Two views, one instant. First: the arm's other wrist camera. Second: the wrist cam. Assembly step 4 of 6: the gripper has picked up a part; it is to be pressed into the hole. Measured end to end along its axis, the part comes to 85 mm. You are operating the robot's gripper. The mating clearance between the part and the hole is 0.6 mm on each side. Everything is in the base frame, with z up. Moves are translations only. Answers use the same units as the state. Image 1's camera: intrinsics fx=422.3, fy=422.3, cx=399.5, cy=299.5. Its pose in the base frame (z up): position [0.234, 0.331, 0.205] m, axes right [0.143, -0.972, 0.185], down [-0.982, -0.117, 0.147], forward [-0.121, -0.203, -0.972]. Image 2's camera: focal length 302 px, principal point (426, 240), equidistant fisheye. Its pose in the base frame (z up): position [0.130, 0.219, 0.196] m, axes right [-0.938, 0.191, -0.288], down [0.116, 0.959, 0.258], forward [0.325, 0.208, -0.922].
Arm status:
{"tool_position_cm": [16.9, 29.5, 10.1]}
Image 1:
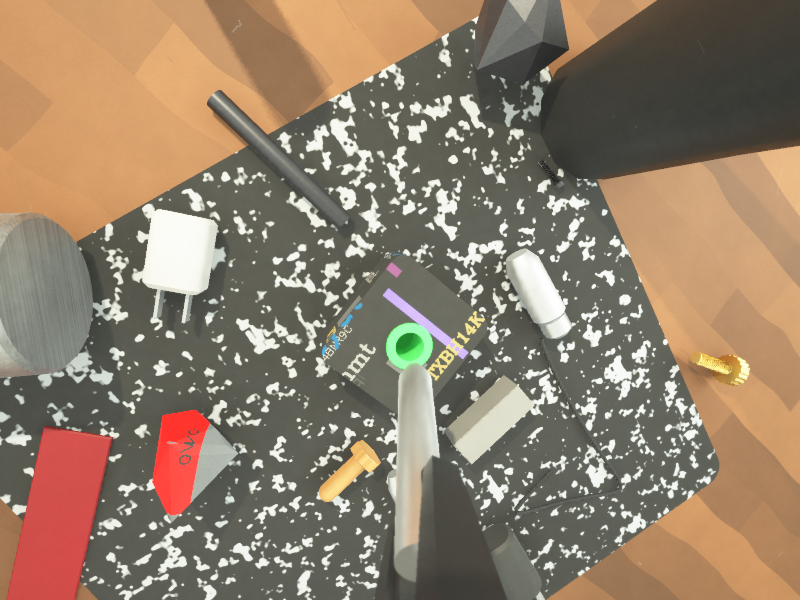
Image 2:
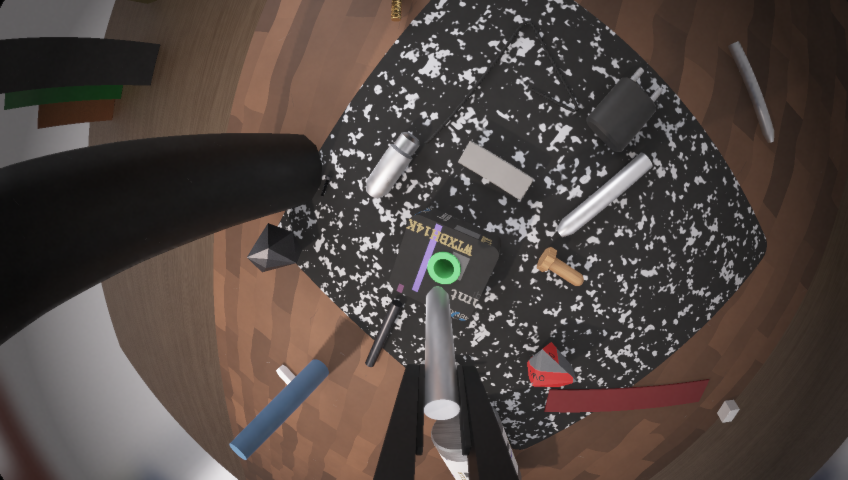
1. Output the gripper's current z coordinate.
10.1 cm
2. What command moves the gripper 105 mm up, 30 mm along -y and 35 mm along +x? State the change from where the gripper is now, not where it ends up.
[3.5, -3.0, 10.5]
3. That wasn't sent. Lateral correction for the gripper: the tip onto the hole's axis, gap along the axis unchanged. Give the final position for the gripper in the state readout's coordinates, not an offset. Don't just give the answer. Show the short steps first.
Now at [16.9, 29.5, 10.1]
Move by [0.3, -0.4, 0.0]
x: 16.9 + 0.3 = 17.2
y: 29.5 - 0.4 = 29.1
z: 10.1 + 0.0 = 10.1
=> [17.2, 29.1, 10.1]
